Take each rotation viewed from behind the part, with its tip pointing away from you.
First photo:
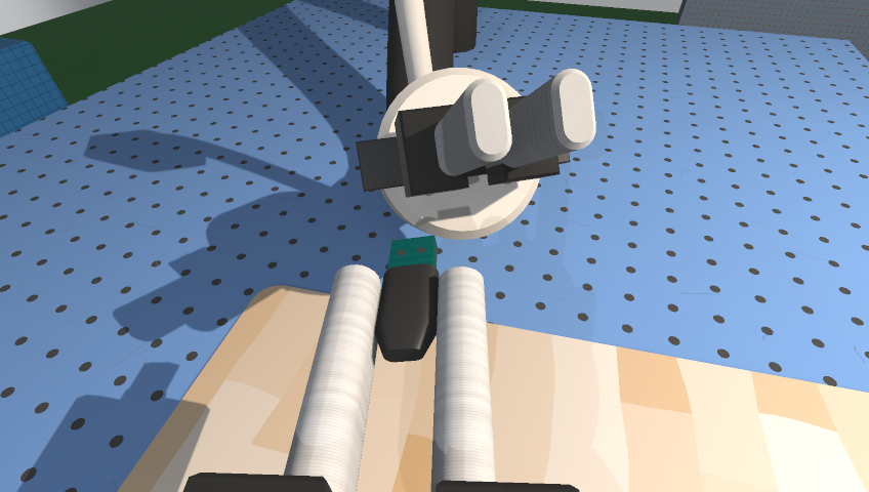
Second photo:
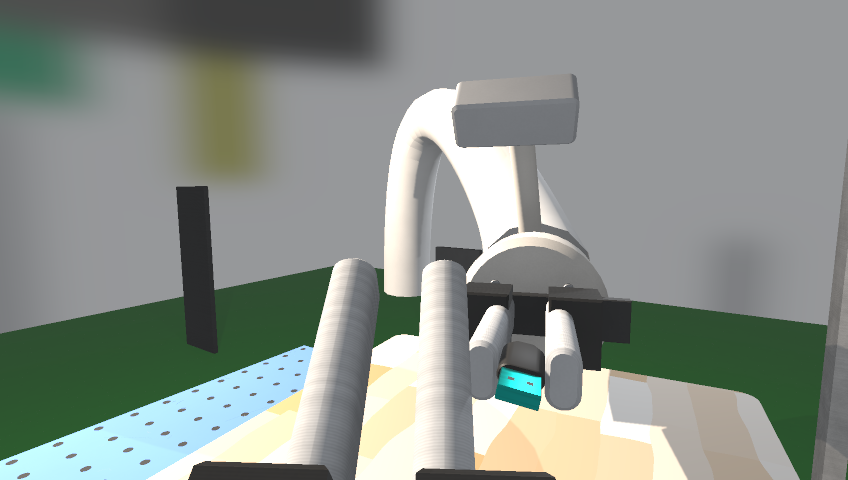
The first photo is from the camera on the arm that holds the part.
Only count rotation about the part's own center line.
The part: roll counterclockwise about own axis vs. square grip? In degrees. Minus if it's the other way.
10
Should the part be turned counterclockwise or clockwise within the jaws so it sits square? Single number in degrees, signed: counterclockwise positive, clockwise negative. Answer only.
-10
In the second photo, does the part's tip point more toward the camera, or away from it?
toward
